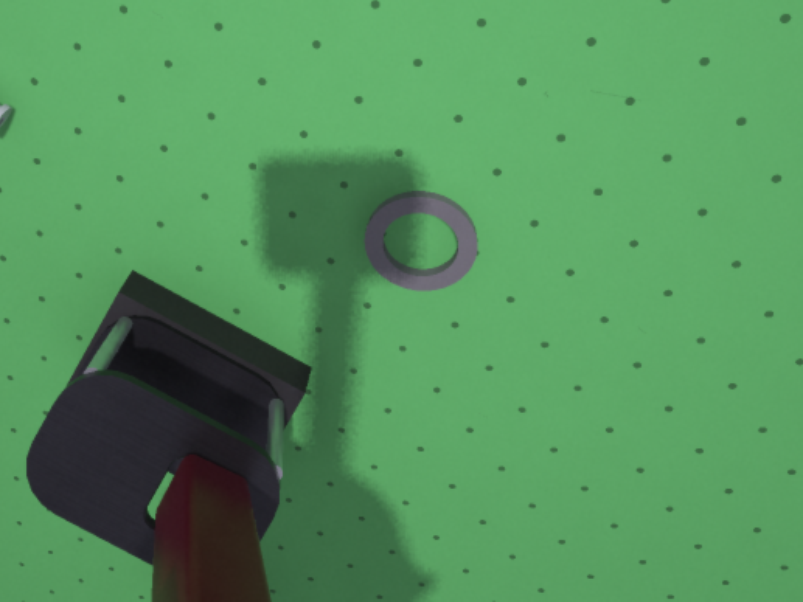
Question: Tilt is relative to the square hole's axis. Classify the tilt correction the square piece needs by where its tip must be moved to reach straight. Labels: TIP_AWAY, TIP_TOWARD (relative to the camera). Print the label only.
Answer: TIP_TOWARD

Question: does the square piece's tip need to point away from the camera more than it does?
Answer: no

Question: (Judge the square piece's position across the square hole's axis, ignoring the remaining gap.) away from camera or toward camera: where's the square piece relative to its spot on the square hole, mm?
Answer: toward camera, 4.3 mm

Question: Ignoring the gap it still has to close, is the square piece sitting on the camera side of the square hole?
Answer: Yes

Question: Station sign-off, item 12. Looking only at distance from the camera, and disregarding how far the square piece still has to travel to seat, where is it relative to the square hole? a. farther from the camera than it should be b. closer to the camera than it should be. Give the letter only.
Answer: b

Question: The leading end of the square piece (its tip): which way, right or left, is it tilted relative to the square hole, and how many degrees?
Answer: Left, 7.1°

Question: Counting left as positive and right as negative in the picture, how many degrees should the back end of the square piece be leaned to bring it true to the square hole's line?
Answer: 7.1°

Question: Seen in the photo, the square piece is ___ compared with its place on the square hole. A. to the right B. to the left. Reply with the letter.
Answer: A

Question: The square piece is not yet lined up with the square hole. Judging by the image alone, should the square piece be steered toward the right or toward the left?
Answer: Toward the left
